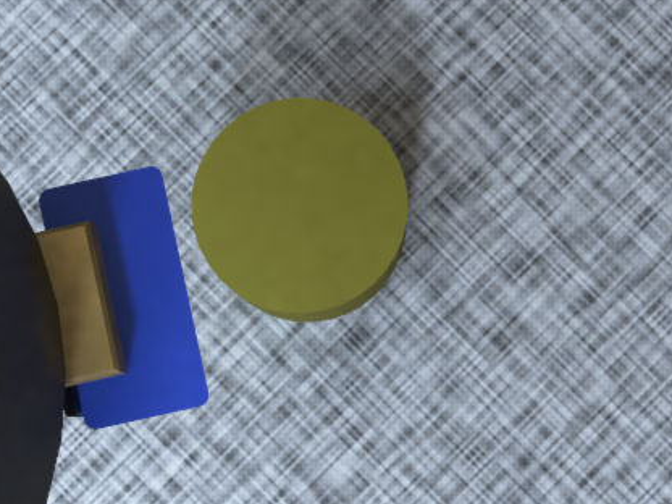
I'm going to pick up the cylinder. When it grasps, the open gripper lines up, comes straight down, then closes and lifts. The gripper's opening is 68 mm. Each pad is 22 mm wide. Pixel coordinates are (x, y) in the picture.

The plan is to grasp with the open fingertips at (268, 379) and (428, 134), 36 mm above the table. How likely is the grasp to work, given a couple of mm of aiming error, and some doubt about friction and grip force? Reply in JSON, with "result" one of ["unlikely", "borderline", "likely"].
{"result": "likely"}
